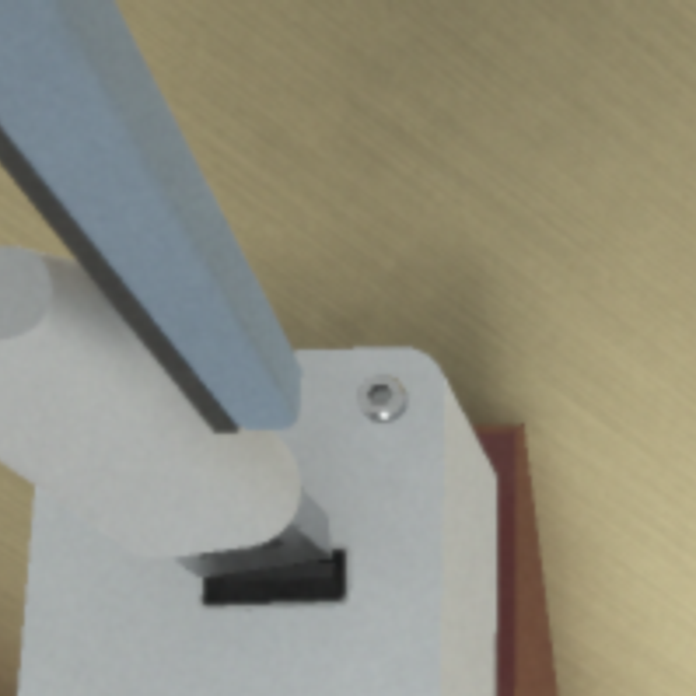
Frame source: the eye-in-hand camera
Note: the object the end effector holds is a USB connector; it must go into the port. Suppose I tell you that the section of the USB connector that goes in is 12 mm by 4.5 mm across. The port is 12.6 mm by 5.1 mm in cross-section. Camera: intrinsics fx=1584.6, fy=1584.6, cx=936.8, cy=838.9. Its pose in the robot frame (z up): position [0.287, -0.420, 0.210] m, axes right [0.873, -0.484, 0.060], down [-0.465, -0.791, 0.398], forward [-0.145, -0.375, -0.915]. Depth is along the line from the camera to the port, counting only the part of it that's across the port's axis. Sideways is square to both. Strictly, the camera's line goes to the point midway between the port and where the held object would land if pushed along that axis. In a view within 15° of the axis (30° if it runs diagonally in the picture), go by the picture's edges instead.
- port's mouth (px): (274, 577)
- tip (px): (262, 545)
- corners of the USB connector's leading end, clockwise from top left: (192, 530), (328, 511), (333, 559), (196, 579)
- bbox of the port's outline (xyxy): [201, 548, 347, 607]
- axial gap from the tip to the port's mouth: 0.7 mm
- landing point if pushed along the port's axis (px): (265, 548)
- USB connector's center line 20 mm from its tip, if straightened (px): (163, 438)

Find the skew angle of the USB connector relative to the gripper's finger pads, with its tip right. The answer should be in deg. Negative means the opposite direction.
1

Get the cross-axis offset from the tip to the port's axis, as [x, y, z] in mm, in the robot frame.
[-0.2, -2.4, 1.7]

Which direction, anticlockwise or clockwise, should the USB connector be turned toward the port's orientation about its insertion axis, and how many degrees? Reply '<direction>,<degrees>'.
clockwise,6

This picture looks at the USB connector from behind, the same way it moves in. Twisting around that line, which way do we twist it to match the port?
Clockwise.

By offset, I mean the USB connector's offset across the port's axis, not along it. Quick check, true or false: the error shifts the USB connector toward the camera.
False

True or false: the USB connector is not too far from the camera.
False

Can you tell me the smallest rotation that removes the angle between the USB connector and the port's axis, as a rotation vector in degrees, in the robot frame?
[-4, 2, 0]

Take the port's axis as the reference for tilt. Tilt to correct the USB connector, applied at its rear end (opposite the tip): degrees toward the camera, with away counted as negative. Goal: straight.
-3°

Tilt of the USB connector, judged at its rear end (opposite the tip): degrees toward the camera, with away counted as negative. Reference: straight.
3°

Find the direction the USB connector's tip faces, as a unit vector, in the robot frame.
[-0.24, -0.47, -0.85]

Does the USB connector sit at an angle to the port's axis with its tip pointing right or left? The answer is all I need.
right

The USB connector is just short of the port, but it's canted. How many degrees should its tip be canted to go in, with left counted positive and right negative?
+3°

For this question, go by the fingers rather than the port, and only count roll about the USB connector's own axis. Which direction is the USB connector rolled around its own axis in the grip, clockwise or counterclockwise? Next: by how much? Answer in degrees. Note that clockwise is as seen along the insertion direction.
6° counterclockwise
